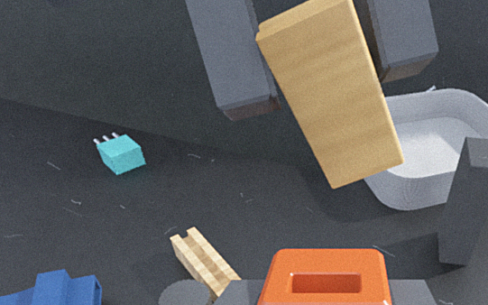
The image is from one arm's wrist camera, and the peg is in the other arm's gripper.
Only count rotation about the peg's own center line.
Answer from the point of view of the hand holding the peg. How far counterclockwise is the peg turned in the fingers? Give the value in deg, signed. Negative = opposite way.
-9
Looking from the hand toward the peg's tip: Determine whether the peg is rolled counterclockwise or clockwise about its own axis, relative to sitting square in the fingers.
Clockwise
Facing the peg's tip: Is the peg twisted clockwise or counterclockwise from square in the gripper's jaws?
Counterclockwise
